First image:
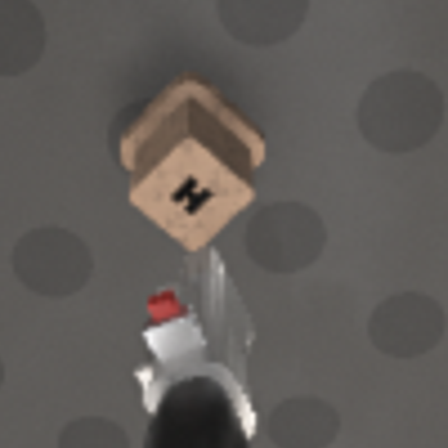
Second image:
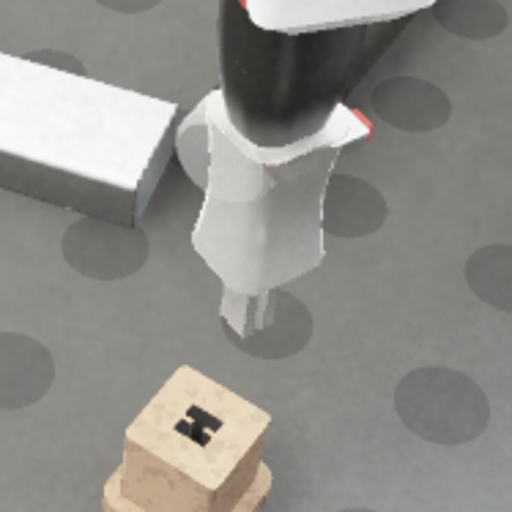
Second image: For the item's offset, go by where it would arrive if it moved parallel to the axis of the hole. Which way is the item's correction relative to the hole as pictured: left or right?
Left

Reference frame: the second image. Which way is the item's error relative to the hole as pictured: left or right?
Right

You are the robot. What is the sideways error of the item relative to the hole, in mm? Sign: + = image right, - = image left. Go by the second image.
+3.1 mm

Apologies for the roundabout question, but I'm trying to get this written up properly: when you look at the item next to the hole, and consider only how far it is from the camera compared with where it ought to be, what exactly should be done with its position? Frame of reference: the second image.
Move it farther from the camera

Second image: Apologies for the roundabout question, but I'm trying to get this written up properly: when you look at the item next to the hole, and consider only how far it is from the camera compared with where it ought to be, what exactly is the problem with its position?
It's too close to the camera

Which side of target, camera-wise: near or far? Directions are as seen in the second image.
Near.

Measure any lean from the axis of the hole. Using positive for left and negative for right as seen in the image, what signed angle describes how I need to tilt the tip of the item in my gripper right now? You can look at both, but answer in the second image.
2°

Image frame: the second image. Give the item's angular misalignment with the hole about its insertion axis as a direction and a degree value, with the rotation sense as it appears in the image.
clockwise 23 deg

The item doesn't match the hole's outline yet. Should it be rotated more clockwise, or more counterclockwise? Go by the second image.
It should be rotated more counterclockwise.

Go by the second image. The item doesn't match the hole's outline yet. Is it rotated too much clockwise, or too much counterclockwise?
It's rotated too much clockwise.
